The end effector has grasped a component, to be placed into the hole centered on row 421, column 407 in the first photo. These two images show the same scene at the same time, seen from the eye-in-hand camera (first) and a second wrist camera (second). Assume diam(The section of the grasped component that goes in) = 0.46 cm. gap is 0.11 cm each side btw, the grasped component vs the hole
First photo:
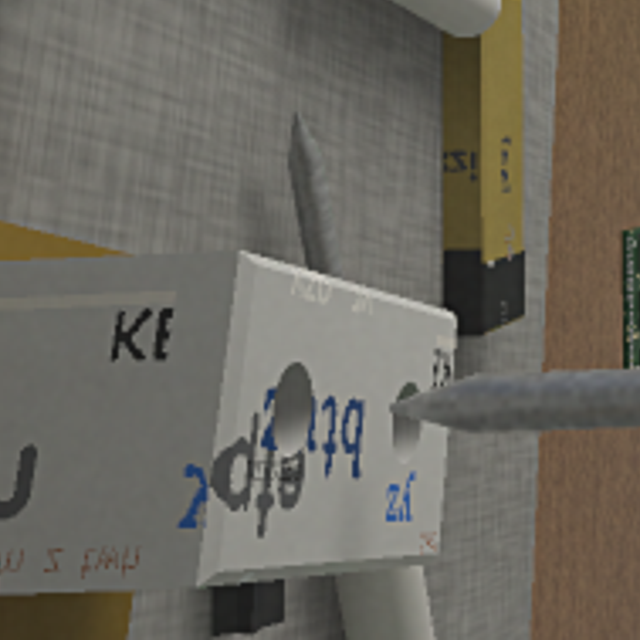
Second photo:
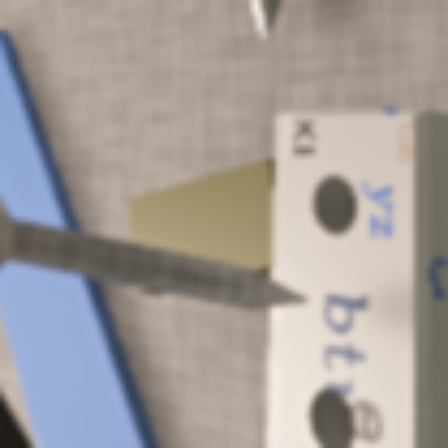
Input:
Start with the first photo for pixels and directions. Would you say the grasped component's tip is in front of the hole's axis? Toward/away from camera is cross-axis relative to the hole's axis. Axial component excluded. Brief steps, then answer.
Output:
The first photo: tip at (390, 407), hole at (407, 421)
The second photo: tip at (306, 300), hole at (334, 205)
Let g be the gap along the axis, d the offset away from the first photo's camera, and s the offset downward in the first photo
s ≈ -1.2 mm
In the first photo it looks -1.4 mm out along the axis: 0.93 g + 0.37 d = -1.4
In the second photo it looks 10.9 mm across the axis (down is positive): -0.99 d - 0.14 s = 10.9
Solving: g = 2.8 mm, d = -10.8 mm
Answer: yes
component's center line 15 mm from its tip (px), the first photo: (569, 400)
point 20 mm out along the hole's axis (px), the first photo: (630, 413)
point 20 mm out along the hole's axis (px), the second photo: (172, 170)
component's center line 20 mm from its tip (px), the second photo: (140, 266)
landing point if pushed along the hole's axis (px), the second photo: (329, 305)
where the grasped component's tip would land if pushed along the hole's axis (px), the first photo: (357, 408)
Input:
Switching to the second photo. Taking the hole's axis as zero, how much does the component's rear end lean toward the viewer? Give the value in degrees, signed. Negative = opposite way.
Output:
0
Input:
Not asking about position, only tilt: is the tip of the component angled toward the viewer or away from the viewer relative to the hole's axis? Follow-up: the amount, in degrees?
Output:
0 deg
